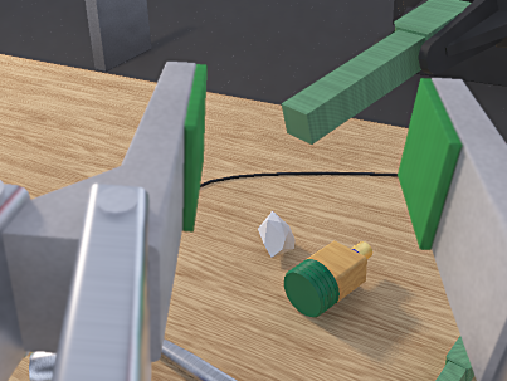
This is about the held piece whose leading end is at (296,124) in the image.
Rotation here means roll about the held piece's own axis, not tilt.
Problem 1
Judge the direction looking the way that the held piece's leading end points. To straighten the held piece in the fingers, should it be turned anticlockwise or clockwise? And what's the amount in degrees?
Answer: Clockwise, 9°
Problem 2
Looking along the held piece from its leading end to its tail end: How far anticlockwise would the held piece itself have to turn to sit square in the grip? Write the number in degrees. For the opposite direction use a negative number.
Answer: 9
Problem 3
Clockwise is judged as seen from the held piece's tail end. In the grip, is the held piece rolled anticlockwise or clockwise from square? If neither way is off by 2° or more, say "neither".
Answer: Anticlockwise
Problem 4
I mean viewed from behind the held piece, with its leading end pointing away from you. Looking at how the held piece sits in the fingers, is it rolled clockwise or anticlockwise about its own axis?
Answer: Anticlockwise
